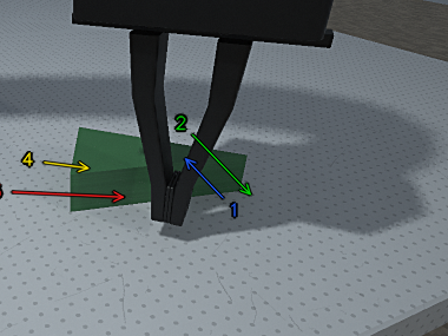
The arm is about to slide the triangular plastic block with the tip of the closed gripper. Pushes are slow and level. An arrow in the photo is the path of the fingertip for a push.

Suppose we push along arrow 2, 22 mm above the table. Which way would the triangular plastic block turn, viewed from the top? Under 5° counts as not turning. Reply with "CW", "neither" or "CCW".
CW
